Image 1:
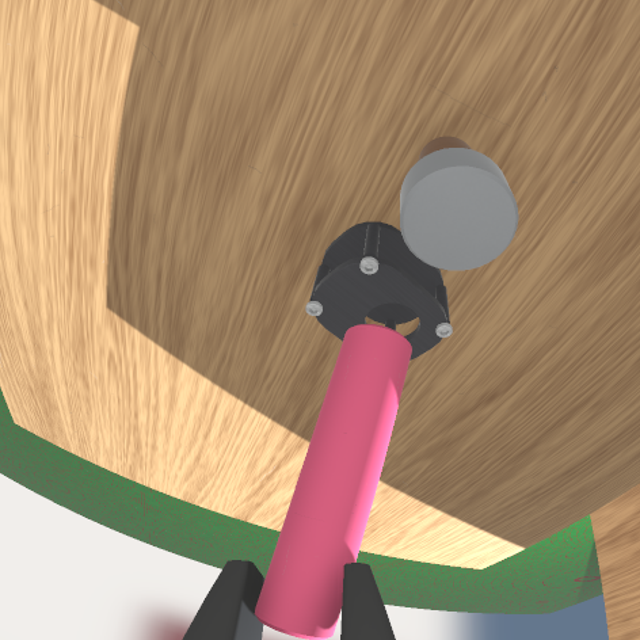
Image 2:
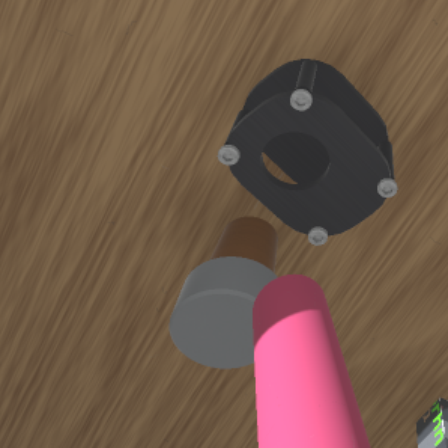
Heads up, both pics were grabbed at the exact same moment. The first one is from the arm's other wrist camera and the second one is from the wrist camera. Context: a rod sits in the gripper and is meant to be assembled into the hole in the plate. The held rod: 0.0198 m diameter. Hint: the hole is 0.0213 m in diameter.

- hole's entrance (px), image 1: (392, 324)
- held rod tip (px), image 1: (379, 339)
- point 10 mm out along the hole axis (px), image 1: (391, 342)
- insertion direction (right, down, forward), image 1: [0.09, -0.60, 0.79]
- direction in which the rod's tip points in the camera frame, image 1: [0.27, -0.80, 0.53]
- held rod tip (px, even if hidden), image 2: (289, 307)
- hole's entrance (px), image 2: (295, 161)
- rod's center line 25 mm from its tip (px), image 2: (298, 360)
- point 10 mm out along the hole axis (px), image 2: (291, 180)
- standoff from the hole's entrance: 33.7 mm
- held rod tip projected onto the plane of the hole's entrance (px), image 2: (302, 227)
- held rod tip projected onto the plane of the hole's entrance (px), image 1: (384, 271)
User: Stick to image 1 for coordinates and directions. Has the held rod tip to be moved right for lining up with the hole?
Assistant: yes
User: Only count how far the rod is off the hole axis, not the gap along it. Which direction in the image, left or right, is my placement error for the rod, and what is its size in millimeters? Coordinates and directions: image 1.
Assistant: Left, 3.9 mm
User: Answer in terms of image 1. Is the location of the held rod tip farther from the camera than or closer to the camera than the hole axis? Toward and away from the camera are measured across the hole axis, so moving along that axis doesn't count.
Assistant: closer
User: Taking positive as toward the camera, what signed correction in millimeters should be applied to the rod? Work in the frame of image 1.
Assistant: -24.9 mm
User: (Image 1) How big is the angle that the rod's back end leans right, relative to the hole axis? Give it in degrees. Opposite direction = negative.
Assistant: -10.5
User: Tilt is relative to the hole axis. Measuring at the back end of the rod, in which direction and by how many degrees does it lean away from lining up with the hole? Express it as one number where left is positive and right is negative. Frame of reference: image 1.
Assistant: +10.5°
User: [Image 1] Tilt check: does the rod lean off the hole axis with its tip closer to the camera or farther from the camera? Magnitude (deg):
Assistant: 18.6 degrees closer
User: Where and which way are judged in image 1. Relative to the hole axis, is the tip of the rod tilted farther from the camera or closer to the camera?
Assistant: closer
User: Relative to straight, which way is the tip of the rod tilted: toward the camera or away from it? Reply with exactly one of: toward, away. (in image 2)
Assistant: away
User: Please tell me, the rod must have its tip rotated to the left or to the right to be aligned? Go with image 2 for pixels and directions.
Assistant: To the right.
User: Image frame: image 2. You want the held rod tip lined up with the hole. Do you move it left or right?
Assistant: left
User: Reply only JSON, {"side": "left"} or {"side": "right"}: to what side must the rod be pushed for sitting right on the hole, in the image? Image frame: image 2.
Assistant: {"side": "left"}
